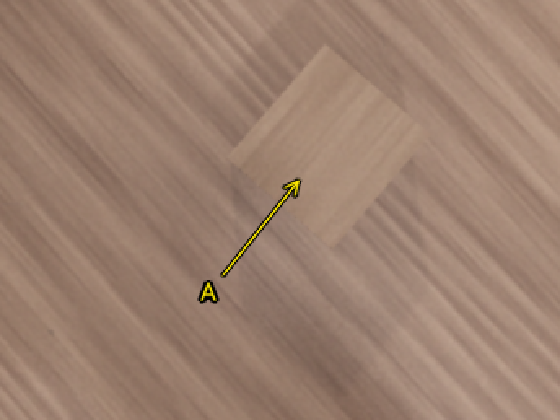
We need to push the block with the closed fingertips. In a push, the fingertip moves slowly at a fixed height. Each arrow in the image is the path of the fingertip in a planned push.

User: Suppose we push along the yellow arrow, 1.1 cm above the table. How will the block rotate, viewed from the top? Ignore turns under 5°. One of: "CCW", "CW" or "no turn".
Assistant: no turn
